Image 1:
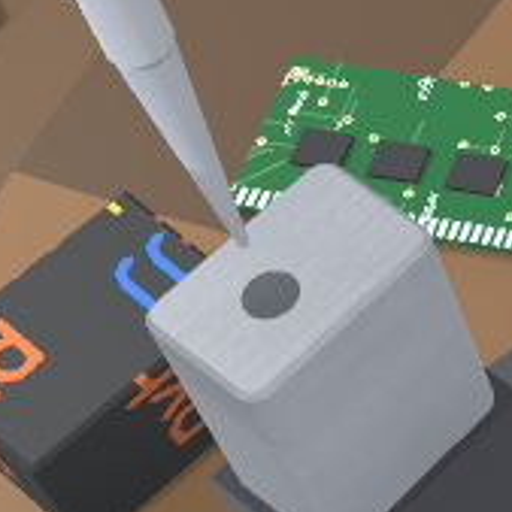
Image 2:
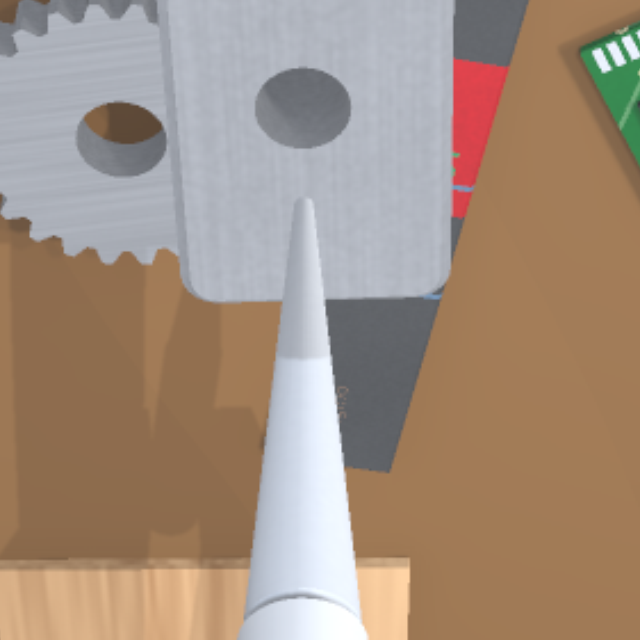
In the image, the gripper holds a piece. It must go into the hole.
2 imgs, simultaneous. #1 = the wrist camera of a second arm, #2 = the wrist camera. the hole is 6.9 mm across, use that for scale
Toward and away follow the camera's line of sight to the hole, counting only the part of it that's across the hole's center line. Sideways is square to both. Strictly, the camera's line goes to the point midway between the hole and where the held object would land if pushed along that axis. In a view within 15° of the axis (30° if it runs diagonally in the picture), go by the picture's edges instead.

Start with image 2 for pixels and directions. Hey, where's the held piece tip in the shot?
[303, 204]
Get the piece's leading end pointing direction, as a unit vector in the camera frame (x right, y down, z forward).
[-0.01, -0.62, 0.78]
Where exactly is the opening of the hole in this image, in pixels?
[303, 108]
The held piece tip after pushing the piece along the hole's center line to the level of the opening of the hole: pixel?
[303, 108]
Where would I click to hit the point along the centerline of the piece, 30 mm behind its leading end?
[302, 522]
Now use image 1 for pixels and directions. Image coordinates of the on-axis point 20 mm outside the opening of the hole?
[223, 202]
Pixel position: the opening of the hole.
[270, 294]
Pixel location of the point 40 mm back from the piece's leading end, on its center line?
[136, 35]
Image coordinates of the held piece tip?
[244, 243]
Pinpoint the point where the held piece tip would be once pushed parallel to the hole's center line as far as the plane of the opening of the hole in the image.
[270, 294]
